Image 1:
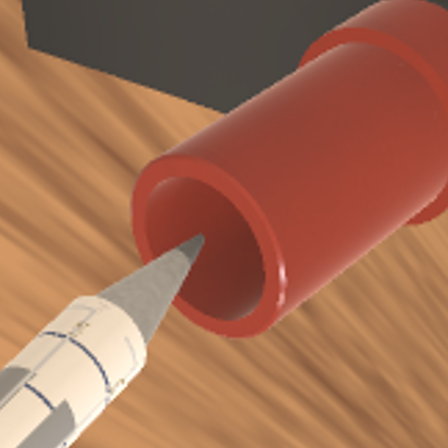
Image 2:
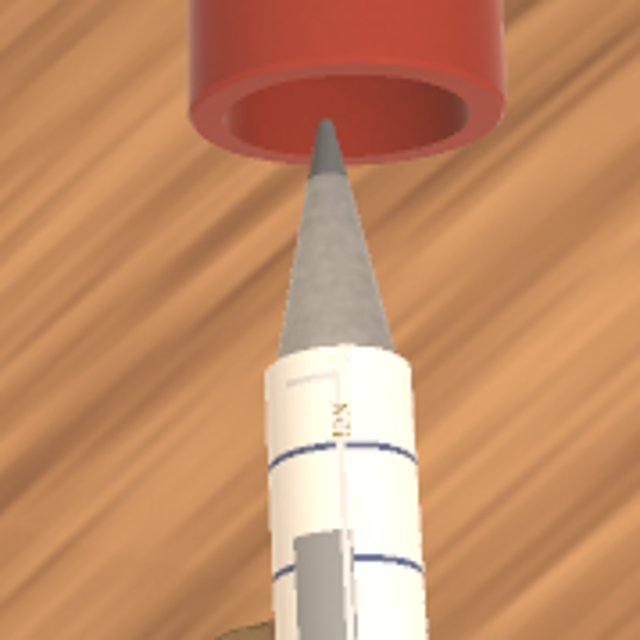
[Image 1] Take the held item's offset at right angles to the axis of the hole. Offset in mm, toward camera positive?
1.1 mm
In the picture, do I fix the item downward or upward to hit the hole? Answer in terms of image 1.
Fix it downward in the picture.
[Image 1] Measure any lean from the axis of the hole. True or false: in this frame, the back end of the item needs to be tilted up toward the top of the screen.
True
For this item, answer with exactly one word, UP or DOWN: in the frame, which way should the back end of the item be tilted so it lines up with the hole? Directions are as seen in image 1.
UP
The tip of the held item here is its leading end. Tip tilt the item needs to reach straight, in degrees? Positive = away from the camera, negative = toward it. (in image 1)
-5.0°
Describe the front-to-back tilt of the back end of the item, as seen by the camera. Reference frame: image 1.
Leaning toward the camera
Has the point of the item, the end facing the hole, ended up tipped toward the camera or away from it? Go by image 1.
Away from it
